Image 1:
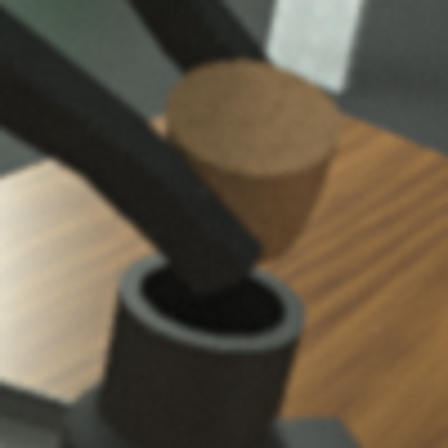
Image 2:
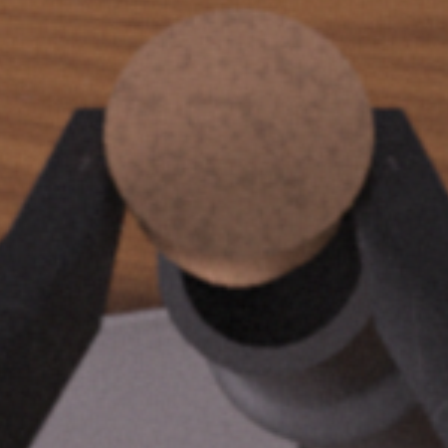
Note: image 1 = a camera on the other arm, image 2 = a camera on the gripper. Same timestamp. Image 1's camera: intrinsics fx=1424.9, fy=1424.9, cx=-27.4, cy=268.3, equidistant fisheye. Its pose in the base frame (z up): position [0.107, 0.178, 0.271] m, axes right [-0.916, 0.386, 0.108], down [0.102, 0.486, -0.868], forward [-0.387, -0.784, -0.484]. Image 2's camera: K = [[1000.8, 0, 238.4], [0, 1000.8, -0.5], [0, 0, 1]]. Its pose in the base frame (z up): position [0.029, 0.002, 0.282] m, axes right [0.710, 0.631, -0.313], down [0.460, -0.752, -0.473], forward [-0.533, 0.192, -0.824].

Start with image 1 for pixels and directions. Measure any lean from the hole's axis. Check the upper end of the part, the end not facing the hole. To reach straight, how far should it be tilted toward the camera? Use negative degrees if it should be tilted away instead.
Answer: -18°

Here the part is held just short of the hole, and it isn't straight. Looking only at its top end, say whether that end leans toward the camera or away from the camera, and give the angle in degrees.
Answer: Toward the camera, 18°

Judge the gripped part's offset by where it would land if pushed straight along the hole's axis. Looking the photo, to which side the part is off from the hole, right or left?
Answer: Right

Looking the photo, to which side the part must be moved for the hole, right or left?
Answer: Left

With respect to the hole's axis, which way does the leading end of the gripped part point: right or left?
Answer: Right
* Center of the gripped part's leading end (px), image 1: (238, 221)
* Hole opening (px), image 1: (213, 298)
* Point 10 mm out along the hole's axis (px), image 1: (224, 247)
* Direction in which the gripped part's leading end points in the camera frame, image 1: [0.02, 0.70, 0.72]
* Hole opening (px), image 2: (269, 247)
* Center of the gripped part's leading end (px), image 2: (238, 198)
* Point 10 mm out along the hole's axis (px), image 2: (247, 226)
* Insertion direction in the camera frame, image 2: [0.31, 0.47, 0.82]
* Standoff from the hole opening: 15.9 mm
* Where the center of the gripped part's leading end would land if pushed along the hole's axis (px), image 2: (275, 235)
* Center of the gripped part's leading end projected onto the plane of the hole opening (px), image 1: (220, 302)

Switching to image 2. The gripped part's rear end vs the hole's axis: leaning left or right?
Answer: Right

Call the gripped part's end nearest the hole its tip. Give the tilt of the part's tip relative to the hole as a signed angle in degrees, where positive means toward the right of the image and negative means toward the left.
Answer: -18°
